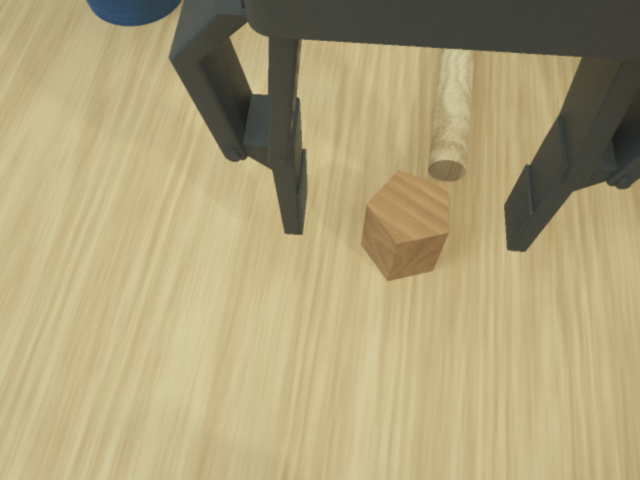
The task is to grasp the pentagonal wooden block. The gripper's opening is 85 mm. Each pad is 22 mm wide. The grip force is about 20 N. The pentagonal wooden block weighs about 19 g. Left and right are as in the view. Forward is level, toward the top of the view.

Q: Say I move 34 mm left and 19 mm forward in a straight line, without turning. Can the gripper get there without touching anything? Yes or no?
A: No
